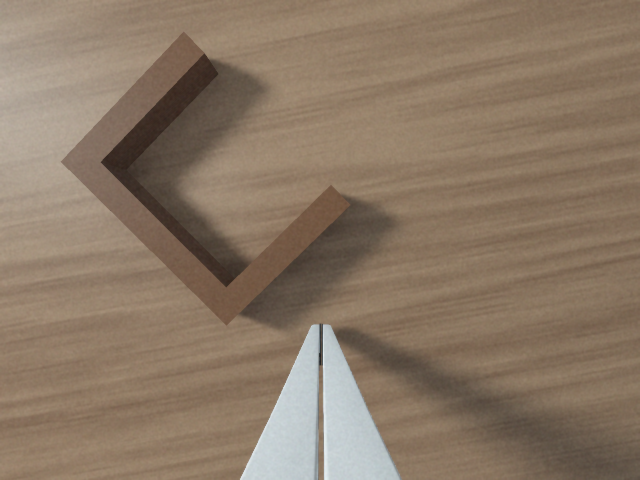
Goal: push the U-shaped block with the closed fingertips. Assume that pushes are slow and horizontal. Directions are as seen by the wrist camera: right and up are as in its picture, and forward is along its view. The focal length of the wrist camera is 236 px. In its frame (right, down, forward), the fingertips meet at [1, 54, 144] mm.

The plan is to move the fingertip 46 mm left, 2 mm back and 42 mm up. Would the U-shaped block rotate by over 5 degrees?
No
